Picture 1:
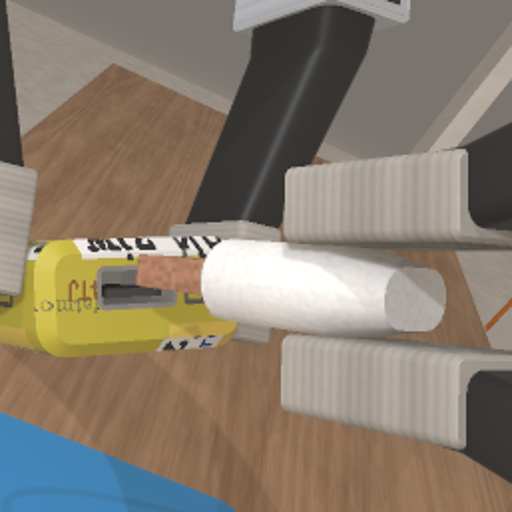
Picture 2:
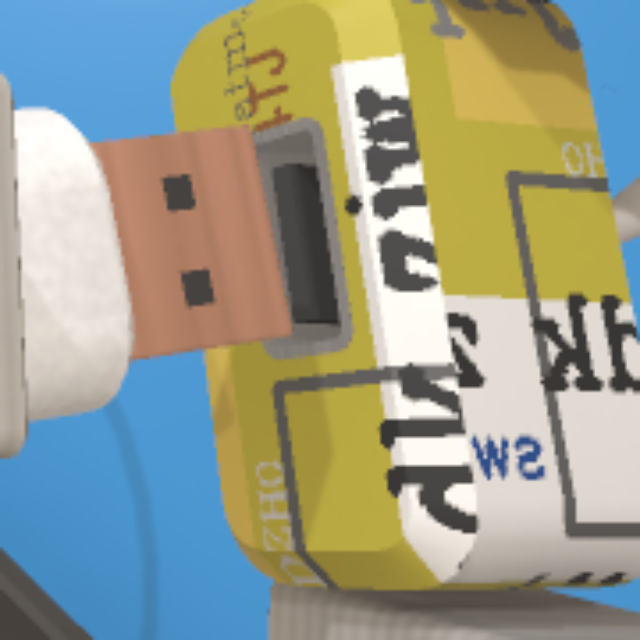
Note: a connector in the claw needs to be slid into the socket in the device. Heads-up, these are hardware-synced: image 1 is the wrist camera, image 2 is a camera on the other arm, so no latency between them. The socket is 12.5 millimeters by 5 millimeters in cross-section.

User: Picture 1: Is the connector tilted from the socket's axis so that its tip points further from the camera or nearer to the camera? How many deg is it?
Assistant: nearer, 9°

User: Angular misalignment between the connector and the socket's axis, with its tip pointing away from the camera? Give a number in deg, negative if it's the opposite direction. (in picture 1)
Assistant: -9

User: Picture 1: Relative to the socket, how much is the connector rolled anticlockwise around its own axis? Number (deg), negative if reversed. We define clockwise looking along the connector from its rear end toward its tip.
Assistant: -5

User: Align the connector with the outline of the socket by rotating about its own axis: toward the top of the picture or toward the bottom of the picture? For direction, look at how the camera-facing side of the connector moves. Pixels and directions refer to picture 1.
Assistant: down

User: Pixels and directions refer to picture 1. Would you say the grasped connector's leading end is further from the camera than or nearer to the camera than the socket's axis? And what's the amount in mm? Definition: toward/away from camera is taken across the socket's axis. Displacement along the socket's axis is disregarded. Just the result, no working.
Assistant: 0 mm

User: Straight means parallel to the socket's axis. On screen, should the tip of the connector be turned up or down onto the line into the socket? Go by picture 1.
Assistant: down
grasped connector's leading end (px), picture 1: (166, 271)
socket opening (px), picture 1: (137, 286)
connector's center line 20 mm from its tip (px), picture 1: (303, 286)
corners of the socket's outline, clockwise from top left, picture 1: (100, 271), (172, 268), (173, 301), (102, 305)
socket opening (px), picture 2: (292, 239)
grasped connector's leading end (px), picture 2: (245, 233)
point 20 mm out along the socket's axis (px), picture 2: (5, 221)
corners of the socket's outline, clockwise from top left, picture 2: (245, 148), (312, 127), (343, 337), (273, 348)
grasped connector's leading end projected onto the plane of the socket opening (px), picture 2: (327, 238)
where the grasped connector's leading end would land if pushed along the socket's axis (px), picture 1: (139, 270)

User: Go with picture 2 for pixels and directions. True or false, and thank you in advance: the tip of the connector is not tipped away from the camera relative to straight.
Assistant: True

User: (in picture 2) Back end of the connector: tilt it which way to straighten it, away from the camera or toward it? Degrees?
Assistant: Toward the camera, 2°

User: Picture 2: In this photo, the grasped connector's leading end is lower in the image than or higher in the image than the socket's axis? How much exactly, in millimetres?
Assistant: 0 mm
